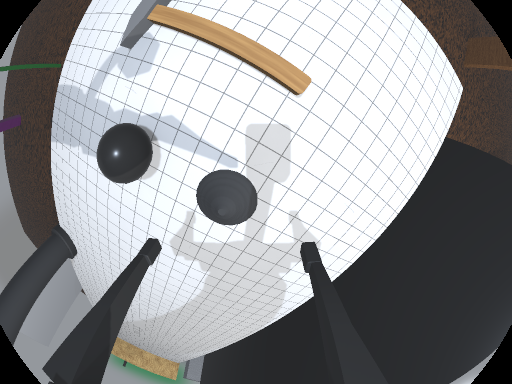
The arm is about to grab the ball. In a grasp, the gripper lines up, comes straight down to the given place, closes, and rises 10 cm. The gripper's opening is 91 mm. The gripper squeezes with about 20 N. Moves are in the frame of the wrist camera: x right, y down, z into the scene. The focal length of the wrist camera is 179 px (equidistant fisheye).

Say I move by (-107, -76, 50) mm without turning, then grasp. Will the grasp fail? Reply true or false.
false
